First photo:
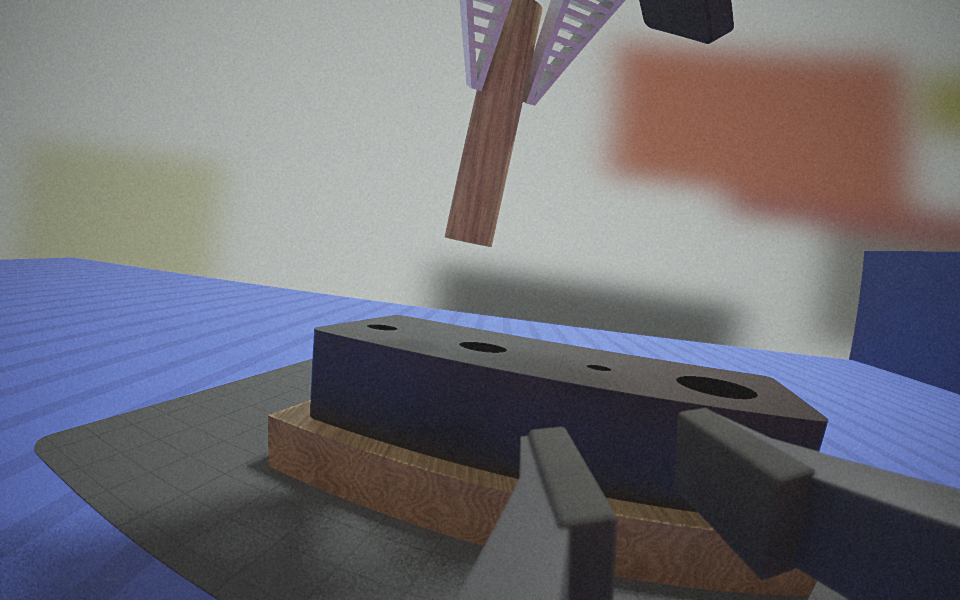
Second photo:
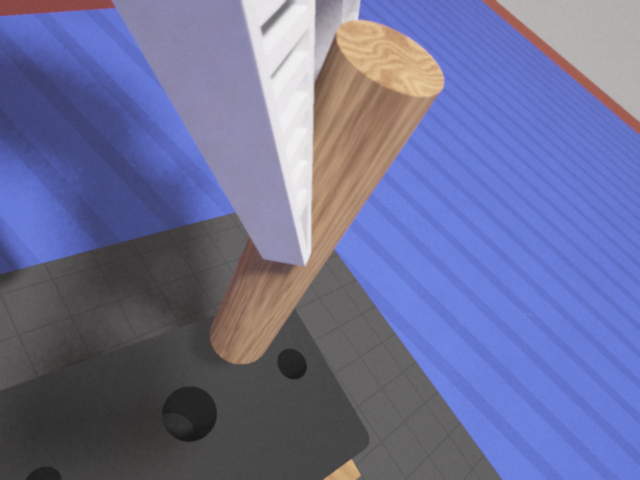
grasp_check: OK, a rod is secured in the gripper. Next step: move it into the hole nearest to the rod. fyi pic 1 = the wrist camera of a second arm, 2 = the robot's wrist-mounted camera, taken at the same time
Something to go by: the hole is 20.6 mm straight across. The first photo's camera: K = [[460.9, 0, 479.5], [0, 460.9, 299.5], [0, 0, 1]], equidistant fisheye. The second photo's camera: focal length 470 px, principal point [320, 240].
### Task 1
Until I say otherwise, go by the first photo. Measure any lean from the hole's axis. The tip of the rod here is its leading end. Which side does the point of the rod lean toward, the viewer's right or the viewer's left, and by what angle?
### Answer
The viewer's left, 4.8°
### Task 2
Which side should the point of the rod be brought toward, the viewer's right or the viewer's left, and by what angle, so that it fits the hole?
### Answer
The viewer's right, 4.8°
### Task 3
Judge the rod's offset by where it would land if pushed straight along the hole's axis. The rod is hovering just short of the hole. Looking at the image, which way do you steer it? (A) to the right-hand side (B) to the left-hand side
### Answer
A
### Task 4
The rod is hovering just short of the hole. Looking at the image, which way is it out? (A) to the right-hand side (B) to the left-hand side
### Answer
B
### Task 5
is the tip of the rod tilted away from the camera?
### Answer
yes
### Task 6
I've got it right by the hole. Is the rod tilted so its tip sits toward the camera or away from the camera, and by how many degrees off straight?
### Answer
Tip away from the camera, 3.3°
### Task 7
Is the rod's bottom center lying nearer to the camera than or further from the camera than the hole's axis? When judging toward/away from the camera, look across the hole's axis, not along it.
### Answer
nearer
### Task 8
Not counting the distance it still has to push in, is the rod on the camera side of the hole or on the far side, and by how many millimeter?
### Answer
On the camera side, 4.7 mm.
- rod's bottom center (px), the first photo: [468, 242]
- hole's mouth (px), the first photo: [483, 347]
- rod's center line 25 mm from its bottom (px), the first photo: [480, 182]
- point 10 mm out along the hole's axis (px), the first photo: [486, 324]
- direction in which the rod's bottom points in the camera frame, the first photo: [-0.21, 0.97, 0.15]
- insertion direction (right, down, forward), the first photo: [-0.13, 0.99, 0.09]
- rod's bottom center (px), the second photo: [239, 335]
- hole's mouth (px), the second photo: [190, 413]
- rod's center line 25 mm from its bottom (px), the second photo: [259, 299]
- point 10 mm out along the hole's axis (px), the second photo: [197, 404]
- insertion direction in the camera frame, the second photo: [-0.45, 0.58, 0.68]
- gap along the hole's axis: 43.0 mm
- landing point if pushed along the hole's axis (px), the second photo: [203, 383]
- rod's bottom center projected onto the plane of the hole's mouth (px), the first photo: [455, 345]
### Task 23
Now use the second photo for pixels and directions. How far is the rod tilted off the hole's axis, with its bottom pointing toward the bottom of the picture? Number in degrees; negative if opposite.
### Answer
-1.8
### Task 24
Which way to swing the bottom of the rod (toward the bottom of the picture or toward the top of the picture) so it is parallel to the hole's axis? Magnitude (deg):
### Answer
down, 1.8°
